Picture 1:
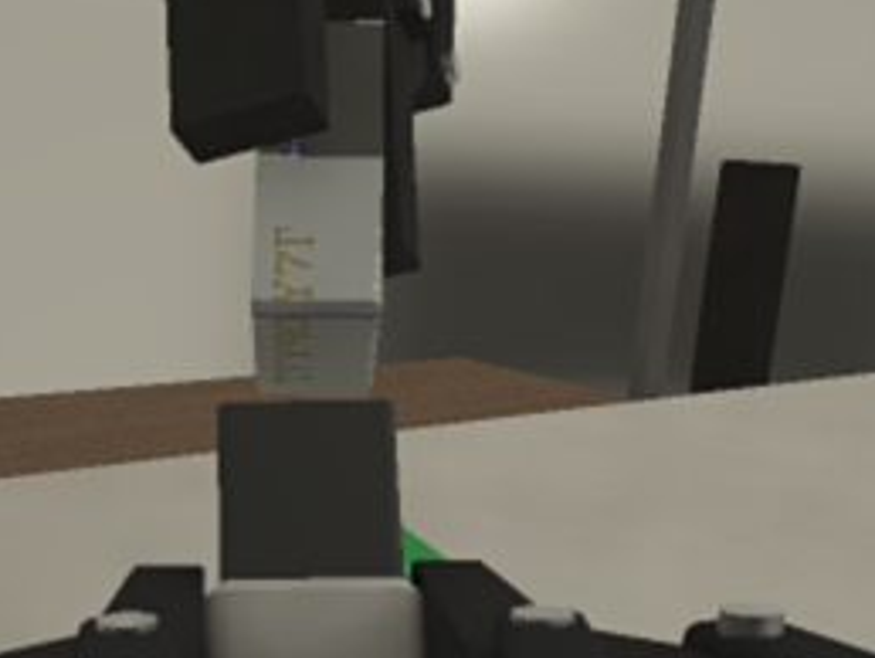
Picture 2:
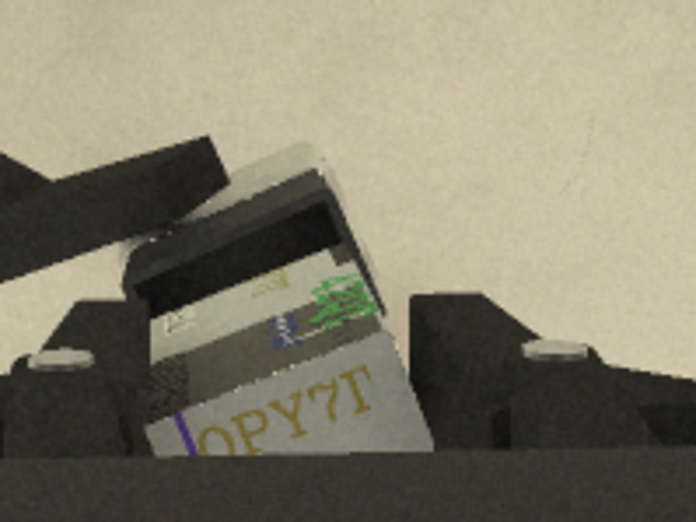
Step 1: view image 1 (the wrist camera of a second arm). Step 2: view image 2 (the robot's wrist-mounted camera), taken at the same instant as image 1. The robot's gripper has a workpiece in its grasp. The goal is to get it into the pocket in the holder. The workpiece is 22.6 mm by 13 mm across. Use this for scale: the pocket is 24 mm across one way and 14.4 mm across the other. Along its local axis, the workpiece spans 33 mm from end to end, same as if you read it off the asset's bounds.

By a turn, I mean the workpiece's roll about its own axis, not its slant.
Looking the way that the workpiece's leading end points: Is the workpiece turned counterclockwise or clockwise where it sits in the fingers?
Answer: counterclockwise

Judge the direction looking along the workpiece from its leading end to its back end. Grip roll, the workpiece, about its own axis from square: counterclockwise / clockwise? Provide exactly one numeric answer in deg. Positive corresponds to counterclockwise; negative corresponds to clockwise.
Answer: -21
